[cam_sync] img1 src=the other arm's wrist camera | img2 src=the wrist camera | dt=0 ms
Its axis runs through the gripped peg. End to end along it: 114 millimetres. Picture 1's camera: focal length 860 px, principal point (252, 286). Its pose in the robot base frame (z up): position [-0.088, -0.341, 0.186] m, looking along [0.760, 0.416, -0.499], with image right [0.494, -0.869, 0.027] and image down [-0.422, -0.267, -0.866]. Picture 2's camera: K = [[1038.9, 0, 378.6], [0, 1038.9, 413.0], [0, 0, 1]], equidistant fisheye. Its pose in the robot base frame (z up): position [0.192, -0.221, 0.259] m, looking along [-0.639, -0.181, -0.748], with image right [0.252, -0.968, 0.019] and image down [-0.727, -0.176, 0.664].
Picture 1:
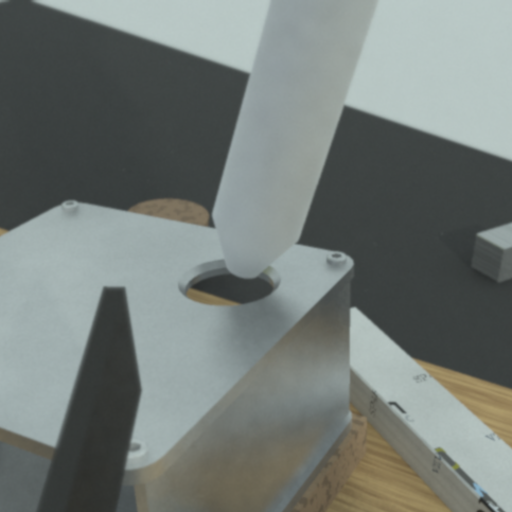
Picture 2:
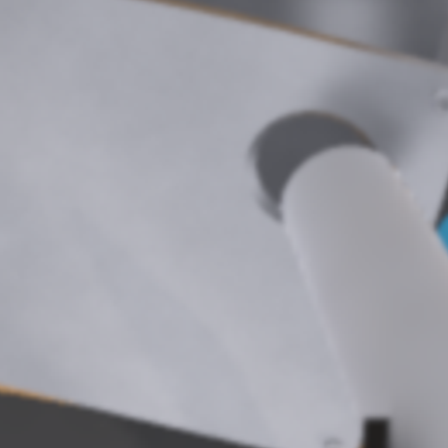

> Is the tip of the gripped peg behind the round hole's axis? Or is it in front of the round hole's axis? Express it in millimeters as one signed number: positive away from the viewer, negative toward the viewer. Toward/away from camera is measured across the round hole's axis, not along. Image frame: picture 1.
1
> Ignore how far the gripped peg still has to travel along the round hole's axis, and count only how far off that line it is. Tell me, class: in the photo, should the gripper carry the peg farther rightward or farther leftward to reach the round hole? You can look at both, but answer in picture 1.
It should carry it farther leftward.
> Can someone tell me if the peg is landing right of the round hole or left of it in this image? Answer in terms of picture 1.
It's landing right of it.
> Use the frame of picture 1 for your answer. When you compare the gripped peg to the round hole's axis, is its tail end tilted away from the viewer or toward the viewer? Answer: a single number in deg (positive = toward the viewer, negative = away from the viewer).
5
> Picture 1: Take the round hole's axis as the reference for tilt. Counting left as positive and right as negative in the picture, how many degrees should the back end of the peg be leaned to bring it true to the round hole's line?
17°
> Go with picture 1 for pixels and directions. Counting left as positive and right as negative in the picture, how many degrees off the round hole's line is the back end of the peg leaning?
-17°
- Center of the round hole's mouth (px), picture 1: (229, 281)
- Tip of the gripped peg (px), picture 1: (242, 269)
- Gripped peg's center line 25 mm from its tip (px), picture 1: (266, 189)
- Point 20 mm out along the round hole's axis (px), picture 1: (225, 214)
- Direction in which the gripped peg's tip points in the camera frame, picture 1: [-0.26, 0.82, 0.51]
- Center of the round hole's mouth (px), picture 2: (313, 173)
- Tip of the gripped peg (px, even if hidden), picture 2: (327, 171)
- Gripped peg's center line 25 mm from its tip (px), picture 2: (356, 229)
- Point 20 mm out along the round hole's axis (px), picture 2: (301, 221)
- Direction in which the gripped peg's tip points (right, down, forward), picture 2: [-0.25, -0.62, 0.75]
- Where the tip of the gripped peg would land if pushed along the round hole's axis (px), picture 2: (329, 165)
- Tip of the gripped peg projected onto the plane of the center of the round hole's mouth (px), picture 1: (243, 278)
